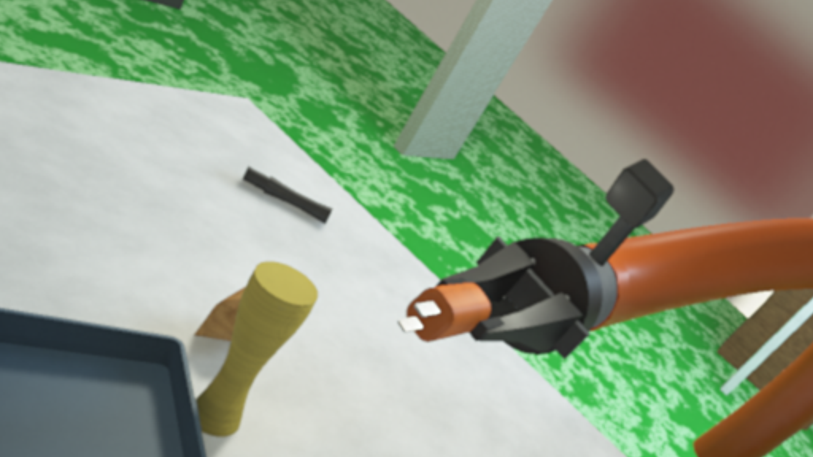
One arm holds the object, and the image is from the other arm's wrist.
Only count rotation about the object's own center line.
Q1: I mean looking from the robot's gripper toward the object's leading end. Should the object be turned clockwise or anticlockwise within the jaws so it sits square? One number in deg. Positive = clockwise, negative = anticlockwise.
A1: 8
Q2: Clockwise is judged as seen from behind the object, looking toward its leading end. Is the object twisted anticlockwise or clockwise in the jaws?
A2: anticlockwise
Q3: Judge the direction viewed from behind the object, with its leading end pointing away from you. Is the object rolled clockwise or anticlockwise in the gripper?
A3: anticlockwise
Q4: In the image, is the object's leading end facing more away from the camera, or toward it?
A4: toward
